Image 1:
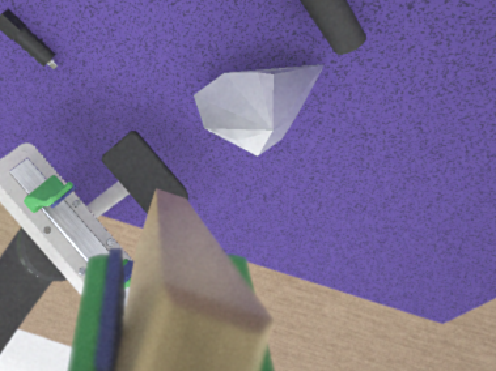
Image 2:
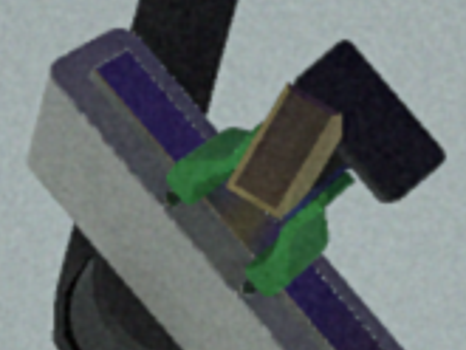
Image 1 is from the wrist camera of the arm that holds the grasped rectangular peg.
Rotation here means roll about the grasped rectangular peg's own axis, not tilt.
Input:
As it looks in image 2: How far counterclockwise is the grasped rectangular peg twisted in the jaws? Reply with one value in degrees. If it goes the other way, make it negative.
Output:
18
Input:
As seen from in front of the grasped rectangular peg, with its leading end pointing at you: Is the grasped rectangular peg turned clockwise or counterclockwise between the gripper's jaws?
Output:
Counterclockwise
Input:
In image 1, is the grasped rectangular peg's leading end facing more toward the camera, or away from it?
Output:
Away
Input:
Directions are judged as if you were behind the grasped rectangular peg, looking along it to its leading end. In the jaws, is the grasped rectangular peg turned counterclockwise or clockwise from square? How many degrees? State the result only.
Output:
Clockwise, 18°
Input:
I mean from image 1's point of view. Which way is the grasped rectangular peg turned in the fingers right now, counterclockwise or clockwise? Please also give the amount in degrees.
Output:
Clockwise, 18°
